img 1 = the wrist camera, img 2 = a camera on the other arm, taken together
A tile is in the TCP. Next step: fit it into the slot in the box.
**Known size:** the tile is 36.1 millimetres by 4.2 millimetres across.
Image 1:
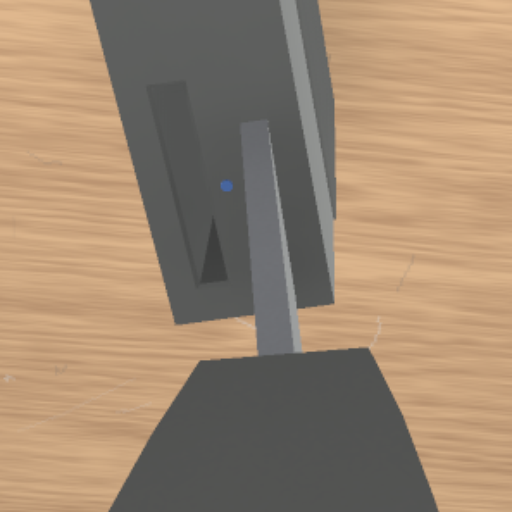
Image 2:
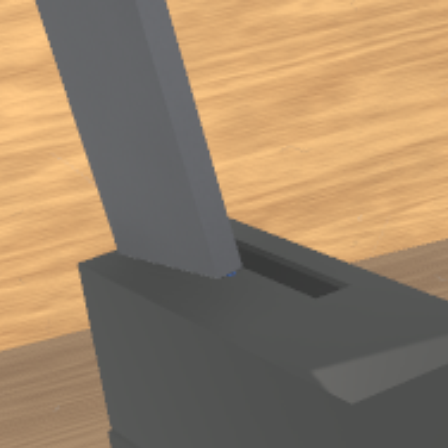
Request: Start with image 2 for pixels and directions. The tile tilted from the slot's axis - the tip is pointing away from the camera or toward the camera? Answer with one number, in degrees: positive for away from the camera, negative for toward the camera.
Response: -5.1

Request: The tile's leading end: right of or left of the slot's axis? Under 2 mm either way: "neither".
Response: Left

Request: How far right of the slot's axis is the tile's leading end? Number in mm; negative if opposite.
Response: -13

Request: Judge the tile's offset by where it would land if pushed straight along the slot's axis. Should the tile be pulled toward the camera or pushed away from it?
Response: pushed

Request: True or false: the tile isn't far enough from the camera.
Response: True

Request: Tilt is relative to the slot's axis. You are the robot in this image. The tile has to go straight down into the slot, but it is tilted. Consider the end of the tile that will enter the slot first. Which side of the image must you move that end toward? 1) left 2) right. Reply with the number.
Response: 1

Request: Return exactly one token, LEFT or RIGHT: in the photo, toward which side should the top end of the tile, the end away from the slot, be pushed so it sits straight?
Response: RIGHT

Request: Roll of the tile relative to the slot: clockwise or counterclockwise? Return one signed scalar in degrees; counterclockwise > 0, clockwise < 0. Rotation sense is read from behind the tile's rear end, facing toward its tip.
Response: -2.5
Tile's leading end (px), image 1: (269, 213)
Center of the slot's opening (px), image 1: (191, 190)
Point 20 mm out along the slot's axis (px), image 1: (176, 251)
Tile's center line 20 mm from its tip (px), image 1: (277, 292)
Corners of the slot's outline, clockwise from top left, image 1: (150, 88), (181, 84), (228, 282), (199, 286)
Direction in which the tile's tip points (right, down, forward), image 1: [-0.13, -0.57, 0.81]
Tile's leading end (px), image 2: (176, 261)
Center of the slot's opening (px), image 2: (261, 262)
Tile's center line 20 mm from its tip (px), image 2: (136, 133)
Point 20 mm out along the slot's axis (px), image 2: (245, 133)
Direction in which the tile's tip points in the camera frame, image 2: [0.29, 0.85, 0.45]
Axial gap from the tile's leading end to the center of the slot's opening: 3 mm
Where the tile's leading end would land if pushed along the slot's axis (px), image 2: (179, 278)
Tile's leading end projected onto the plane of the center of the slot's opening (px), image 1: (270, 205)

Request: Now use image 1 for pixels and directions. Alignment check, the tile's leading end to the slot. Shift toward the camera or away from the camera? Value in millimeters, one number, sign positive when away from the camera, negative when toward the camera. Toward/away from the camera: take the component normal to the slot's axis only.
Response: 0

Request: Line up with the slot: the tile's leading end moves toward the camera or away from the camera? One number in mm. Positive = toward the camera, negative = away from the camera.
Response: 0

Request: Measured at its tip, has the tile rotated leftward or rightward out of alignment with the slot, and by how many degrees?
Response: Leftward, 7.3°
